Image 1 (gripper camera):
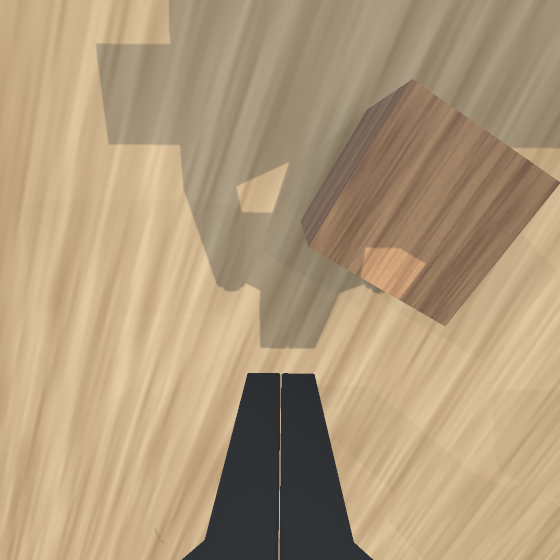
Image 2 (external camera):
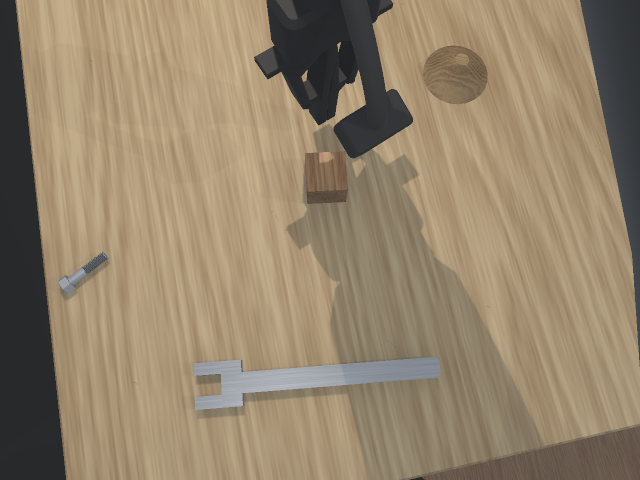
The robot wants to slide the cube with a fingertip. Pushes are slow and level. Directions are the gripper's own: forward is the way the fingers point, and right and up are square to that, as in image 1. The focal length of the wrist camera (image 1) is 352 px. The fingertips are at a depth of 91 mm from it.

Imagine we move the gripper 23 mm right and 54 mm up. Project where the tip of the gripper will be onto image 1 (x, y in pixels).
(389, 186)

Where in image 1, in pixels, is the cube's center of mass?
(402, 206)

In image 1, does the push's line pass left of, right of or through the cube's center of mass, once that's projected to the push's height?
Left of it

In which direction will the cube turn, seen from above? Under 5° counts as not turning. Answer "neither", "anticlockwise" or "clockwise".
clockwise

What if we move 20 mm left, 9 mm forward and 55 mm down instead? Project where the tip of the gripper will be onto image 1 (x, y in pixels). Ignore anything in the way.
(218, 521)
